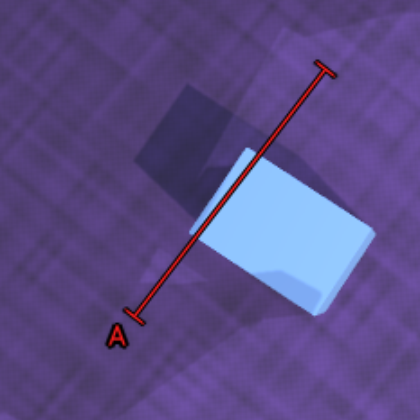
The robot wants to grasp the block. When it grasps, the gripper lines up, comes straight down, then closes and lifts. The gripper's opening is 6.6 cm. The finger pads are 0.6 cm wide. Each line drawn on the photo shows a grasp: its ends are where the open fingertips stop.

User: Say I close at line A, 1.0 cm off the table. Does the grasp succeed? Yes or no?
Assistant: Yes
